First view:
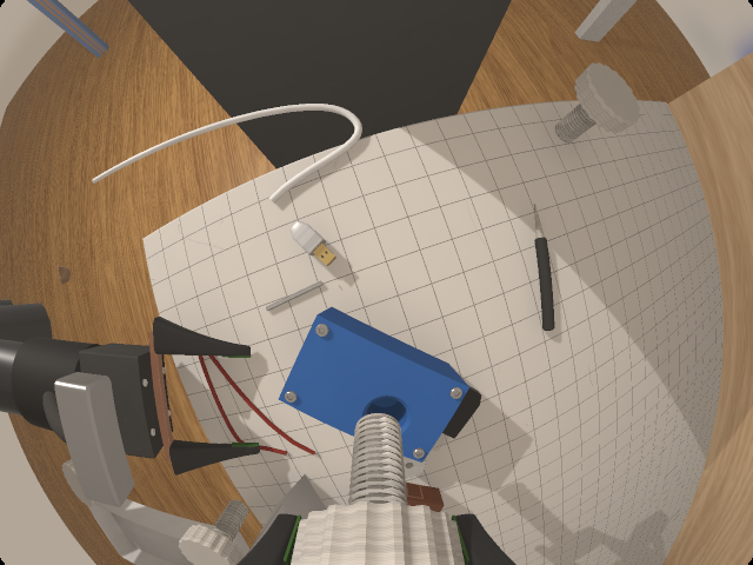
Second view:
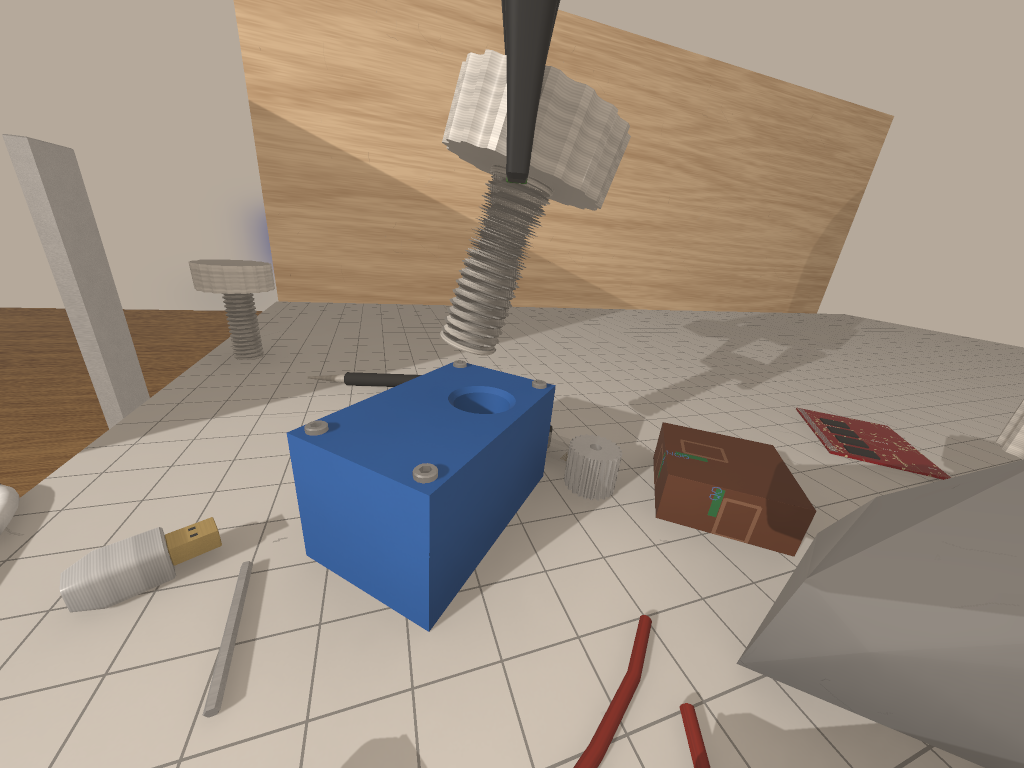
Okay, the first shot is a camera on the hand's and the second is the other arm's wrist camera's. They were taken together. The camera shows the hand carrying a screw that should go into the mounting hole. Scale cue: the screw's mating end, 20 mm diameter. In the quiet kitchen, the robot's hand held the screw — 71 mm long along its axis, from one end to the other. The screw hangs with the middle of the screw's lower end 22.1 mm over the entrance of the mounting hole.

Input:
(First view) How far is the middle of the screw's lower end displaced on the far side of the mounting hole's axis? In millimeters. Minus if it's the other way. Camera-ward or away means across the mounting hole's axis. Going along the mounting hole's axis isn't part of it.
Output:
-6

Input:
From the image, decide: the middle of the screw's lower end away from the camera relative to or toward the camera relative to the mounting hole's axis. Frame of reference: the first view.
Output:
toward

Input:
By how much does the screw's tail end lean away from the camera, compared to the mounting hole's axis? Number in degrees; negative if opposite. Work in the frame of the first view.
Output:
16
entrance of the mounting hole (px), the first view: (386, 417)
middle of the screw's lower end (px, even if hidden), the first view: (377, 428)
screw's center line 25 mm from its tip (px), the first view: (377, 473)
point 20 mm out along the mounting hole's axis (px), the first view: (388, 437)
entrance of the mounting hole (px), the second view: (482, 398)
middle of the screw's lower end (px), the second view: (467, 343)
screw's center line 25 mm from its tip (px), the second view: (491, 271)
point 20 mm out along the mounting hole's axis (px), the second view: (485, 347)
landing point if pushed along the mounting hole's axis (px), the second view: (465, 402)
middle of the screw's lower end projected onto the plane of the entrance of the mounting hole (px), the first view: (377, 407)

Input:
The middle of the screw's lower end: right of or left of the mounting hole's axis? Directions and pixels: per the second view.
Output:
left

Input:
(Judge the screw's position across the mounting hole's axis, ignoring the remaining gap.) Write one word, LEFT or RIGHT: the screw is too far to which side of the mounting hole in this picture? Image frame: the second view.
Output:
LEFT
